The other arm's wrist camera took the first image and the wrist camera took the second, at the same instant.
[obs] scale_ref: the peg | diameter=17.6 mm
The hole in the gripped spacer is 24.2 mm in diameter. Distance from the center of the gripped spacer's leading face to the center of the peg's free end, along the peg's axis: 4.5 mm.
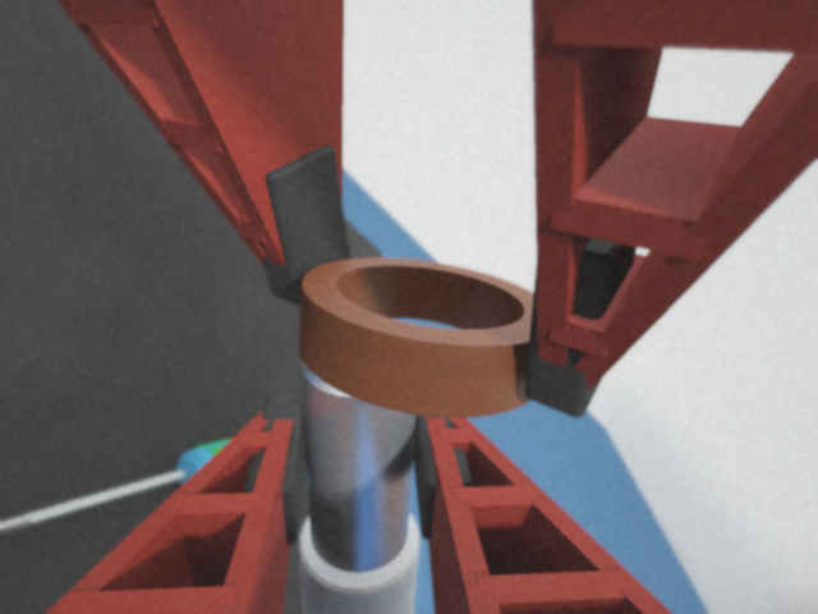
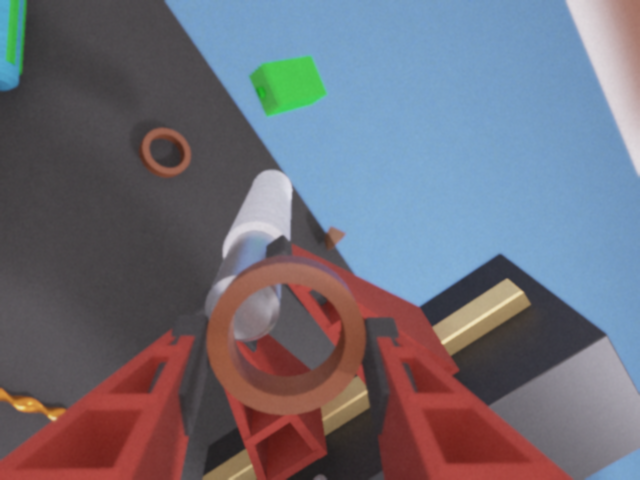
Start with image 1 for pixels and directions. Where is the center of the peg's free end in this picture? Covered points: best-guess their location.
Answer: (360, 351)
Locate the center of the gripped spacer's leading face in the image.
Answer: (421, 352)
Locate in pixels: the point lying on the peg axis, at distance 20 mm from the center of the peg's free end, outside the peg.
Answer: (361, 222)
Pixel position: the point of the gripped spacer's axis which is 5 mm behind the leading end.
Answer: (426, 317)
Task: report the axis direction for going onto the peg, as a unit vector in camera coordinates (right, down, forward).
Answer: [-0.04, 0.90, 0.43]
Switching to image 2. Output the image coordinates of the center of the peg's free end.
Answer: (241, 312)
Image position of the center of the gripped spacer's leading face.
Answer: (287, 325)
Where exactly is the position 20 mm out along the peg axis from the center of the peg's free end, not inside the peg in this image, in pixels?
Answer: (228, 365)
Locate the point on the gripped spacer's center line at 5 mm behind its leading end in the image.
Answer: (287, 334)
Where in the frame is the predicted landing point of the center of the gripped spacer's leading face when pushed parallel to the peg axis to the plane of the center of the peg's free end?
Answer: (287, 315)
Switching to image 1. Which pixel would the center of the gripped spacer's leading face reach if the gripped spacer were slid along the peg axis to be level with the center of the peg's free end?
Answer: (419, 379)
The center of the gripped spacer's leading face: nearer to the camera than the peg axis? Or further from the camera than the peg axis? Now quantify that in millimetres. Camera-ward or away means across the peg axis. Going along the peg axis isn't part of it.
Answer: Nearer, 6.7 mm
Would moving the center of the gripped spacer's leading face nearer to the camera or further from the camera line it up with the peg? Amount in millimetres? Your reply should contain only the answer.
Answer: Further, 6.7 mm
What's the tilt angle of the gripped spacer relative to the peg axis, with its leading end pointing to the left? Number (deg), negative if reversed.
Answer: 5
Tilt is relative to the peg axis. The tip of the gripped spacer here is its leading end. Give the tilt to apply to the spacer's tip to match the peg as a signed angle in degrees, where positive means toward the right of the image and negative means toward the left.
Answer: +5°
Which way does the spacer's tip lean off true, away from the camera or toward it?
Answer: Toward
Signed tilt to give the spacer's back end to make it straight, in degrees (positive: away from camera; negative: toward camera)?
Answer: -8°
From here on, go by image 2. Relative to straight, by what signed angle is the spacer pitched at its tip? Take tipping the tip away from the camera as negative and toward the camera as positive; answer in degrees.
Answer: -9°
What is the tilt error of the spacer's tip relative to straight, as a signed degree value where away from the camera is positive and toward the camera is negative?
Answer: +9°
